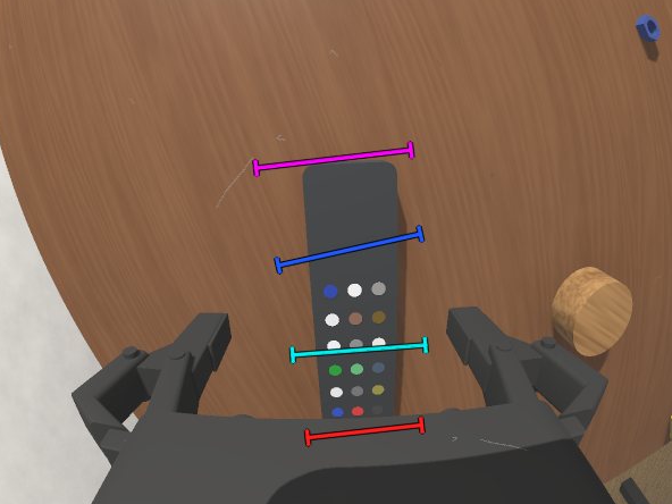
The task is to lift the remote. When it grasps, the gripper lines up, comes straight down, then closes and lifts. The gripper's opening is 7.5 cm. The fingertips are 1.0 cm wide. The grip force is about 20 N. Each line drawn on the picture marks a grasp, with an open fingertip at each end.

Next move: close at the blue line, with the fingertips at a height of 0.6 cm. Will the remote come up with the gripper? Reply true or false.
true
